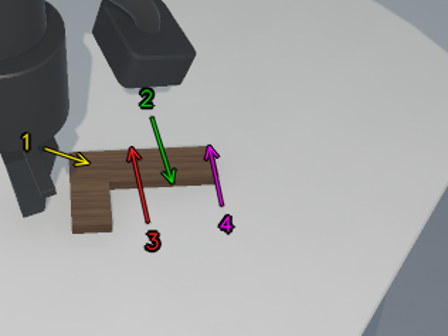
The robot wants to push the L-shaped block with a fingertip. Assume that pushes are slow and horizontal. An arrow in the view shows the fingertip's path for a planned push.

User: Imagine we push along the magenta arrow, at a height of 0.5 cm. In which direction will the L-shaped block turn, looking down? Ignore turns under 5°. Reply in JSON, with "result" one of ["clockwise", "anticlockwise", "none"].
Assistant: {"result": "anticlockwise"}

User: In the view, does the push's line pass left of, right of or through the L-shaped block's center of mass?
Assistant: Right of it

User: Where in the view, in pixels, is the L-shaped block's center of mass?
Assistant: [130, 177]

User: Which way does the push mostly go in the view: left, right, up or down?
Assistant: up
